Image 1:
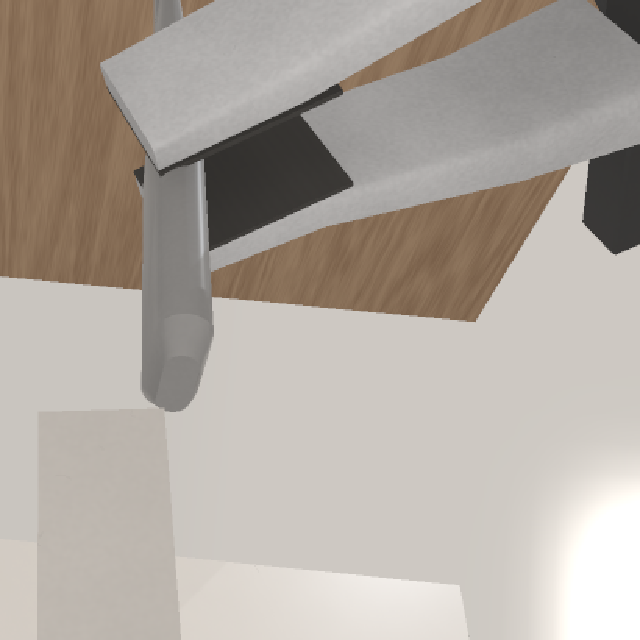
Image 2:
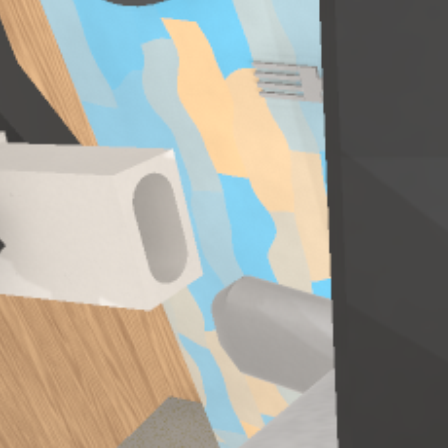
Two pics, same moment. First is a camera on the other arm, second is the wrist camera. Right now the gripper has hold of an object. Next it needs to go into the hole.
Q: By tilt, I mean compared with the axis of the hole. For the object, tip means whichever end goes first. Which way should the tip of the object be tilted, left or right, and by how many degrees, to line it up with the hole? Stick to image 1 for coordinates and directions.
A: Right, 3 degrees
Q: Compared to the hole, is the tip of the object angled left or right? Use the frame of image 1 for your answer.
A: Left.
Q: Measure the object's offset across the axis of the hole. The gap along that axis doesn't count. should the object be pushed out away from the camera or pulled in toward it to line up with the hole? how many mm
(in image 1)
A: pulled in toward the camera, 10 mm
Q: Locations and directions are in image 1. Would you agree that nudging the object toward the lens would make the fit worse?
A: No
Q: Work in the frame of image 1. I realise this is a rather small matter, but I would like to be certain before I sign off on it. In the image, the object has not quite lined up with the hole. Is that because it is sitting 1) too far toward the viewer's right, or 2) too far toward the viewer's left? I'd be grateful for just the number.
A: 1
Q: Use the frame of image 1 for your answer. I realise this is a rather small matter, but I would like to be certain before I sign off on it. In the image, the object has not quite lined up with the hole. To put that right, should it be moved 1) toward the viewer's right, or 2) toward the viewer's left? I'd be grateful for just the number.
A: 2
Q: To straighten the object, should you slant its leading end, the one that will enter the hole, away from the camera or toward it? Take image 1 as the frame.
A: away
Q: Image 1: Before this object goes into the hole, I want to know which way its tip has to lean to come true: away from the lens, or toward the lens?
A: Away from the lens
